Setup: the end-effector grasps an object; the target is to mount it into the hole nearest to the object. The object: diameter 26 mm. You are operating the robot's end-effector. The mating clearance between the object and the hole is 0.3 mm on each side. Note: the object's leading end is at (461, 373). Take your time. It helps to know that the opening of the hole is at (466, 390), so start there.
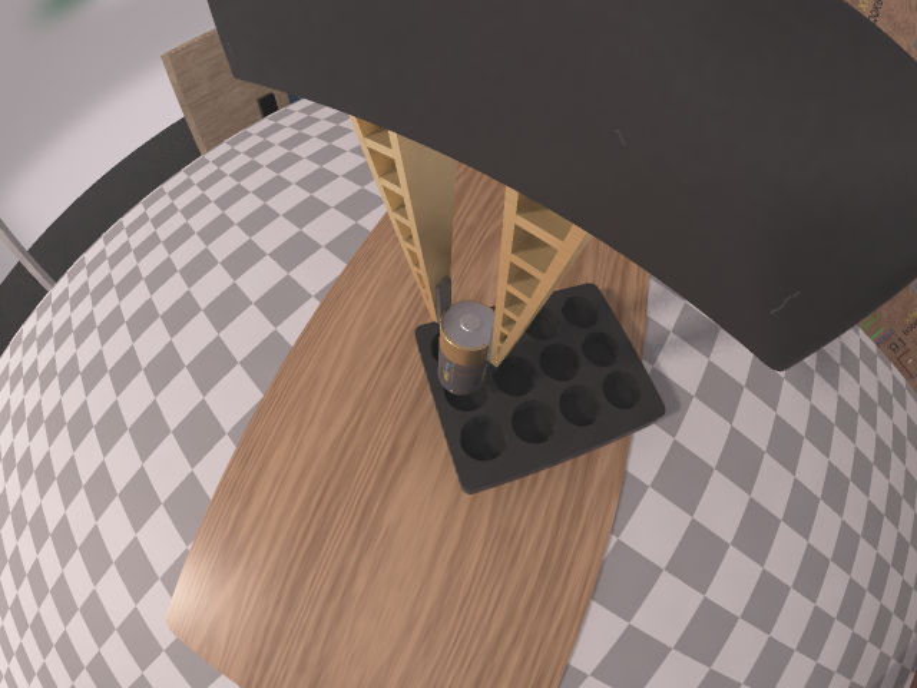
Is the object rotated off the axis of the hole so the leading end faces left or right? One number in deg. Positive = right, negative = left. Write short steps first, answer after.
Leading end at (461, 373)
50 mm back along its center line: (470, 323)
If it were straight, that would be at (461, 322)
The difference has a component of 8.8 px right
At about 2.33 px/mm, that's 8.8 / 2.33 = 3.8 mm
Its top leans asin(3.8 / 50) = 4° that way, so its leading end points left
=> -4
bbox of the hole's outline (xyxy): [444, 369, 489, 411]
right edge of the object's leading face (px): (485, 374)
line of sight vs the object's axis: 26°
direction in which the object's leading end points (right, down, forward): [-0.09, 0.50, 0.86]
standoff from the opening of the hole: 16.5 mm
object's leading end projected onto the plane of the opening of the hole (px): (461, 385)
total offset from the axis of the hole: 4.1 mm
